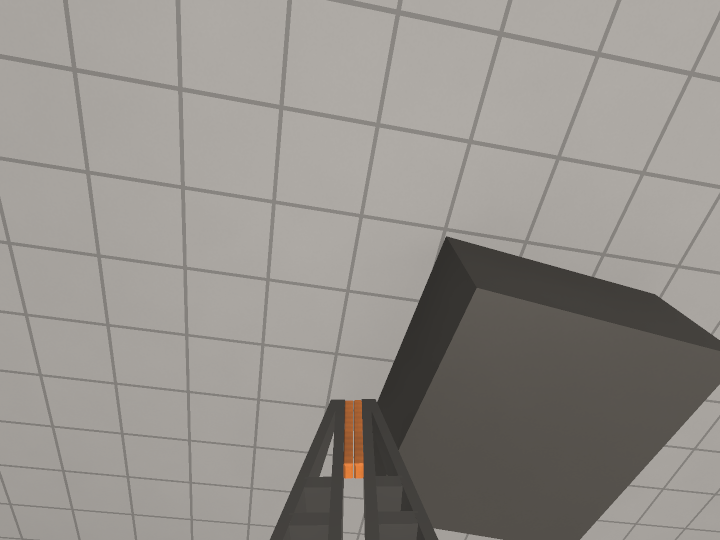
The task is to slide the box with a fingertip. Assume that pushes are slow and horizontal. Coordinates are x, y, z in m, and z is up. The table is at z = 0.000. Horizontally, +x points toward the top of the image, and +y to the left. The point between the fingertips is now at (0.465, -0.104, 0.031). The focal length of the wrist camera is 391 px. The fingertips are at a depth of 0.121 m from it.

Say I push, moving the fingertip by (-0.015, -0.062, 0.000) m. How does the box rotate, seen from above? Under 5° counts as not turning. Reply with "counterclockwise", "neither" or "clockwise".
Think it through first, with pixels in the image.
The push goes from (353, 406) to (541, 436).
In the image, it goes mostly right.
The center of mass is at (512, 404). Projected to the push's height, it's at (527, 435).
The push's line passes through the center of mass.
Pushing right, through the center of mass, slides it with almost no turn.
Answer: neither

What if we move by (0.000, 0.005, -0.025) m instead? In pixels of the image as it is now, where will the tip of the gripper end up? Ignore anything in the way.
(339, 354)

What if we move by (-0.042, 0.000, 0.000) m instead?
(354, 493)

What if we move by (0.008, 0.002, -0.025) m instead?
(347, 336)

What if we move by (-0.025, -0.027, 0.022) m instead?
(447, 528)

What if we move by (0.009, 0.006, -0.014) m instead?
(335, 354)

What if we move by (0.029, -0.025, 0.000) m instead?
(443, 326)
